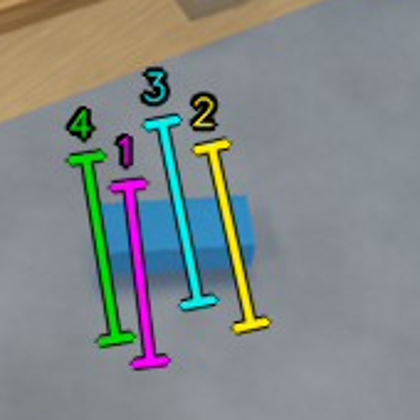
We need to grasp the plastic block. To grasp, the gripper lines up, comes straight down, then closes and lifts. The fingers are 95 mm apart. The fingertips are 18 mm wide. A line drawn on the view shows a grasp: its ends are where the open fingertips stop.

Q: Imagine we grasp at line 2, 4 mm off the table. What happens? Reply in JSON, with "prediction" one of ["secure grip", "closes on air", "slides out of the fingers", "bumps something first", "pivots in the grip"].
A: {"prediction": "secure grip"}
